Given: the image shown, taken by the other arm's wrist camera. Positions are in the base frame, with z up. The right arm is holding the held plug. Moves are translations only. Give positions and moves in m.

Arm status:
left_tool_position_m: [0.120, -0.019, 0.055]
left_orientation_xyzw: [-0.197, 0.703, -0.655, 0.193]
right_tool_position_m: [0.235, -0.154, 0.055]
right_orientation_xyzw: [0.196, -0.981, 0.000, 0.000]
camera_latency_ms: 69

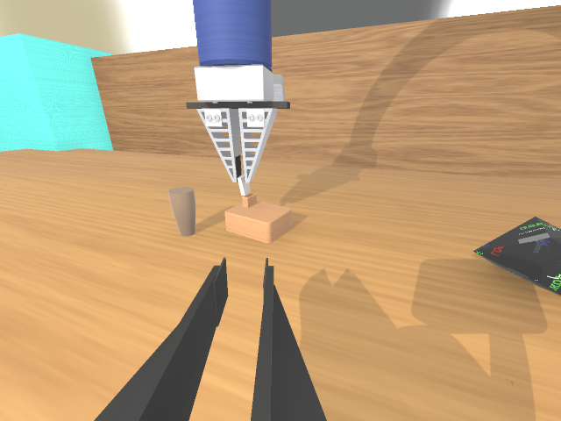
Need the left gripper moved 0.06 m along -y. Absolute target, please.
[0.120, -0.079, 0.055]
